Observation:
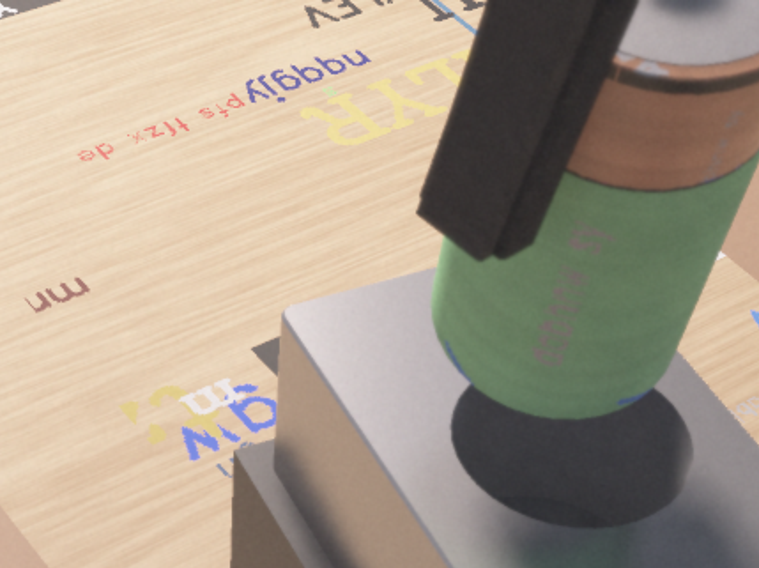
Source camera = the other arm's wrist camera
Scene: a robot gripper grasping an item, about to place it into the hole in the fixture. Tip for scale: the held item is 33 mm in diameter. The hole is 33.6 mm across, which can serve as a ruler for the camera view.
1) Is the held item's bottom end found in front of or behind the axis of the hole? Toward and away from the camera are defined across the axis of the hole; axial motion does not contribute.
behind
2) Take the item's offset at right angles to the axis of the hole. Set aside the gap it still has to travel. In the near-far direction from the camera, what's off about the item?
It's too far from the camera.
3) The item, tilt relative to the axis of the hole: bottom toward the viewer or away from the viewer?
away
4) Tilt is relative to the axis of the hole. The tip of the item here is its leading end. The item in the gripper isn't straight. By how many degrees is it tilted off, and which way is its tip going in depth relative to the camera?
13°, tip away from the camera
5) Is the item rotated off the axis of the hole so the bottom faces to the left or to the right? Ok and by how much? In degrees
left, 4°
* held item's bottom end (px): [554, 314]
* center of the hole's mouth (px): [572, 437]
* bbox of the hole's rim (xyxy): [451, 355, 693, 528]
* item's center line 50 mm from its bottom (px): [644, 33]
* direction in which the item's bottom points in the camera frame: [-0.08, 0.43, 0.90]
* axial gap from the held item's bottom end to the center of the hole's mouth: 16.9 mm
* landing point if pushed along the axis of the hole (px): [534, 407]
